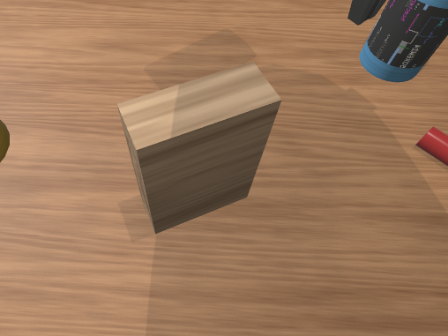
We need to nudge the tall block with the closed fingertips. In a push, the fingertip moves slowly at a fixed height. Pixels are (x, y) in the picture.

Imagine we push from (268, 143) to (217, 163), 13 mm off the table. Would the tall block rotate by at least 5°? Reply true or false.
true
